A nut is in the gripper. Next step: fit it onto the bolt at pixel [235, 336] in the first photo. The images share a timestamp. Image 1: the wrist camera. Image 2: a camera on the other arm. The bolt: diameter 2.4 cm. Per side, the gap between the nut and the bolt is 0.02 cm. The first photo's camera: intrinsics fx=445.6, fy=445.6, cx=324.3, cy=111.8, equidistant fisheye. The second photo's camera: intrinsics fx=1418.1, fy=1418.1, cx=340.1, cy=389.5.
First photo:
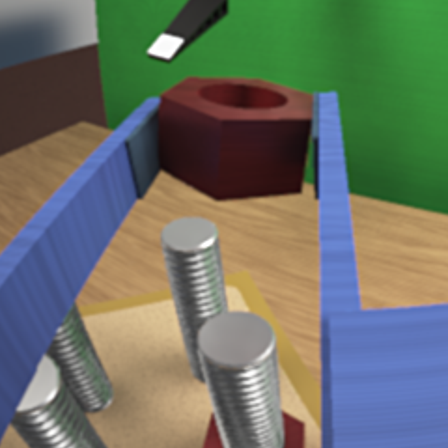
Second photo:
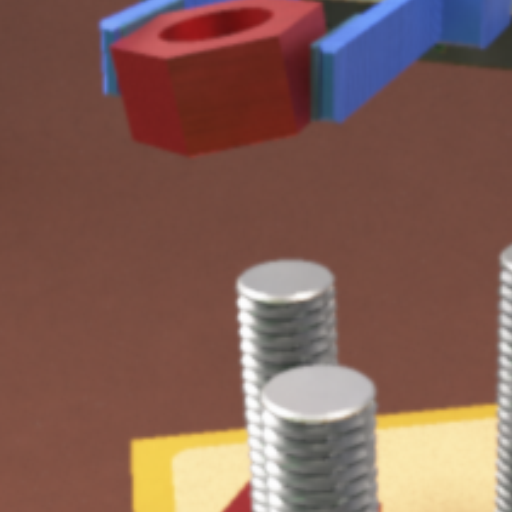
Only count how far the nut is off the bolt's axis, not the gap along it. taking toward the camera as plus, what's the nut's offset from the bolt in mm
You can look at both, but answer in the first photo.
-21 mm

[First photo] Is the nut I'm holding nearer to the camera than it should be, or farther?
It's farther than it should be.

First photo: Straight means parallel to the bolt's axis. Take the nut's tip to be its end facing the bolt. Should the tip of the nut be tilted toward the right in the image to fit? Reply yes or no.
yes

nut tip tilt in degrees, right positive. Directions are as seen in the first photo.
-8

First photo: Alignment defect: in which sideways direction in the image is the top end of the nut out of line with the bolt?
Right

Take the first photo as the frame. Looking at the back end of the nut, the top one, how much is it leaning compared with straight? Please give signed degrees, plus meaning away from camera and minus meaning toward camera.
+2°

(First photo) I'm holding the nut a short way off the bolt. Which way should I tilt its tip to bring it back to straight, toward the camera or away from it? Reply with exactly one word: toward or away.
away

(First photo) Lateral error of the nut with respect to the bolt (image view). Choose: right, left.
Right

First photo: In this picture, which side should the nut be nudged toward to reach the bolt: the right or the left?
It should be nudged toward the left.
